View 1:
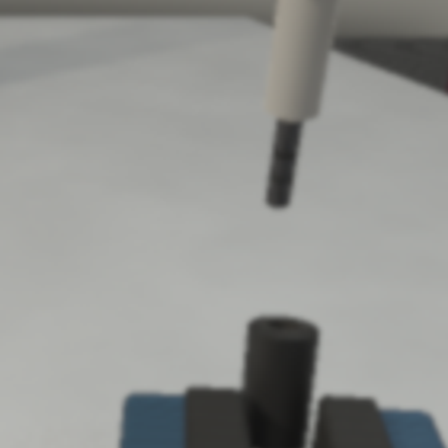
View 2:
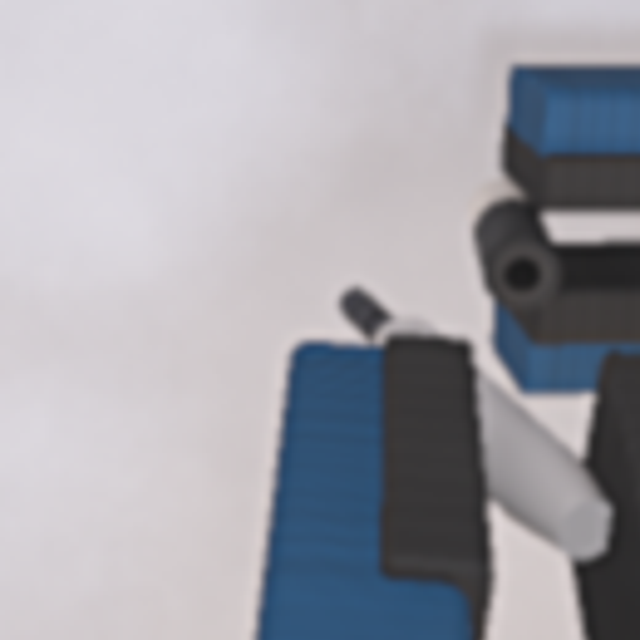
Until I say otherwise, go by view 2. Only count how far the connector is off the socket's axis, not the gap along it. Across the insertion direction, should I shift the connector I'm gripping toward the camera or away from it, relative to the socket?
I should shift it away from the camera.
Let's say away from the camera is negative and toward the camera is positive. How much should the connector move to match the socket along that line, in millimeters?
-3.5 mm
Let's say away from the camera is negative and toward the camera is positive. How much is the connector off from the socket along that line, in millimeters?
+3.5 mm
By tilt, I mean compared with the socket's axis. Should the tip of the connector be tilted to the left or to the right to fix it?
The tip should be tilted to the right.
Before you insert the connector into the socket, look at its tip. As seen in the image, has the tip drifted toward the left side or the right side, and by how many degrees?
The left side, 20 degrees
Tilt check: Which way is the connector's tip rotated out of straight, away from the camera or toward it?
The tip is rotated 4° toward the camera.
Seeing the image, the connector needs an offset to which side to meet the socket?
The right
